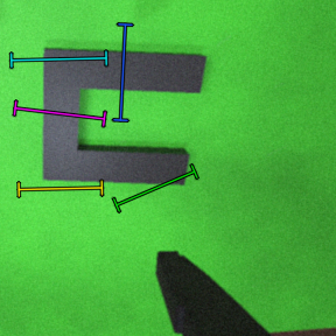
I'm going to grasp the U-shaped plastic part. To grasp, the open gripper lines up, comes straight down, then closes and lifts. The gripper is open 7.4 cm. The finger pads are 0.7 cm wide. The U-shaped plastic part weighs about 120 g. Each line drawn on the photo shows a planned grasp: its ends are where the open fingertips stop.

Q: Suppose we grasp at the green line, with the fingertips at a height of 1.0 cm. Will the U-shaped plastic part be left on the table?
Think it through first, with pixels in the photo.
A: Open fingertips: [116, 205] and [194, 171]
Way in: clear.
The fingers overlap it by 0.6 cm from their tips.
They meet a corner or a slope.
That's too steep for friction to hold.
Answer: Yes.
